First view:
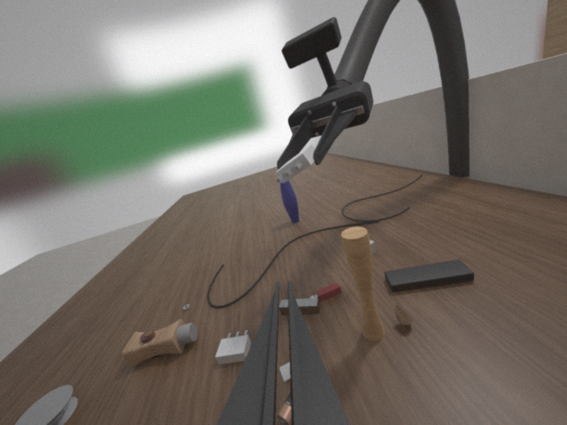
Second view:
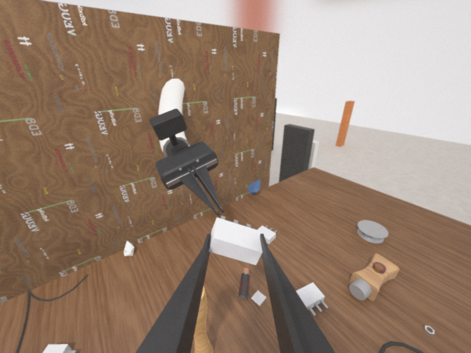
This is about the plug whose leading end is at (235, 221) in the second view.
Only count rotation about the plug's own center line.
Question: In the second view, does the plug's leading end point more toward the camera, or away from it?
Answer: away
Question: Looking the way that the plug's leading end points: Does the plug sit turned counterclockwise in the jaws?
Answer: no
